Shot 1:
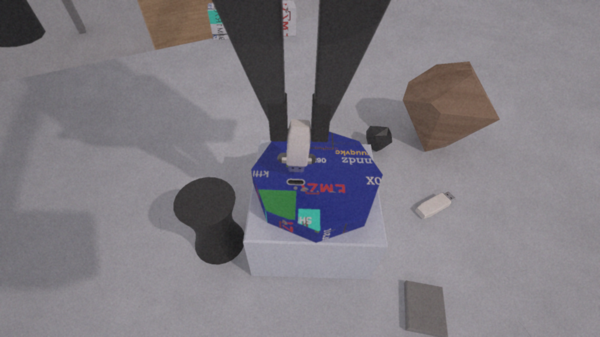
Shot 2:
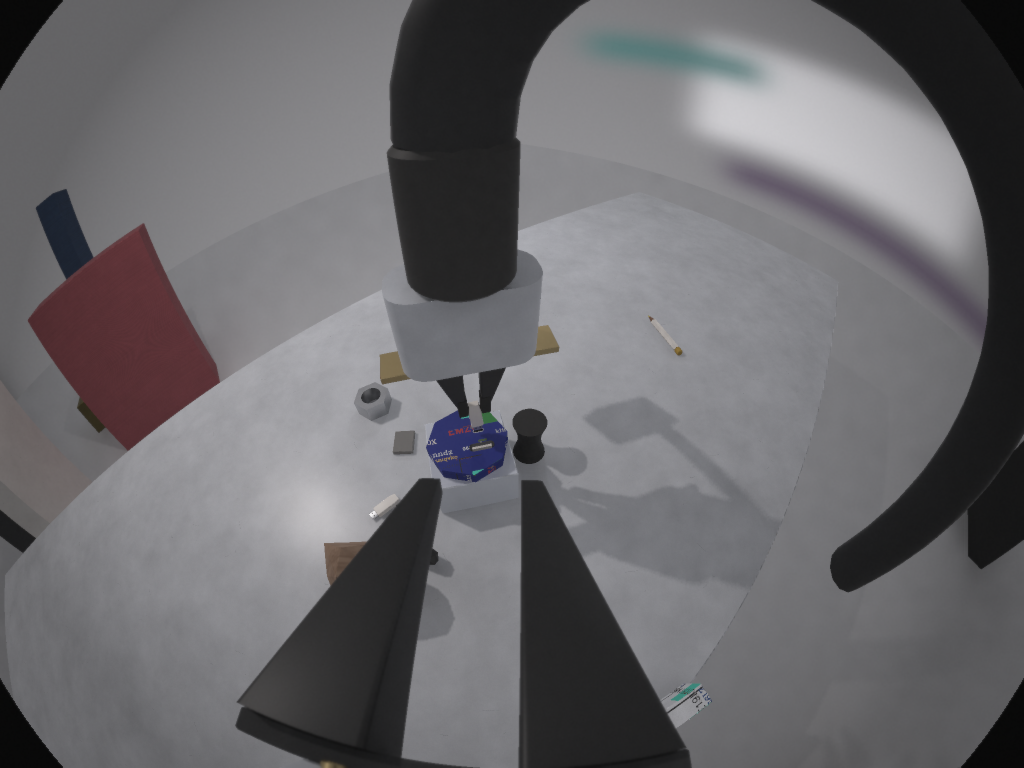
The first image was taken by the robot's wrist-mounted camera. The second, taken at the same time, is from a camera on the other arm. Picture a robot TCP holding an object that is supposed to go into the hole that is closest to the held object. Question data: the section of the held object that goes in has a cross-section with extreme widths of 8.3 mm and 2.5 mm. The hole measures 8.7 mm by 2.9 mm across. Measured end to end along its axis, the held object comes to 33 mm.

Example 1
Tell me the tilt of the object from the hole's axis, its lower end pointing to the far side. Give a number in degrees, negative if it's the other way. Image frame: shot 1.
1
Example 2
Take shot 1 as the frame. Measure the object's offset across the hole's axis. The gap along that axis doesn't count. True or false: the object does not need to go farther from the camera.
True
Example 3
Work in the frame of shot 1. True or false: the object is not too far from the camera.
False
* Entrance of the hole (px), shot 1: [295, 182]
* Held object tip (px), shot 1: [296, 170]
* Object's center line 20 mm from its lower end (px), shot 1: [298, 144]
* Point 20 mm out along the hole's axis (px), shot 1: [296, 156]
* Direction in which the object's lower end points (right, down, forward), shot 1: [-0.08, 0.61, 0.79]
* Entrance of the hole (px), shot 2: [478, 430]
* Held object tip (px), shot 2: [478, 428]
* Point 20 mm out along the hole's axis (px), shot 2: [476, 416]
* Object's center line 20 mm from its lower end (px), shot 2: [475, 414]
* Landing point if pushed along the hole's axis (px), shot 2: [478, 433]
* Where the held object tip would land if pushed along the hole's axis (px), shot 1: [295, 177]
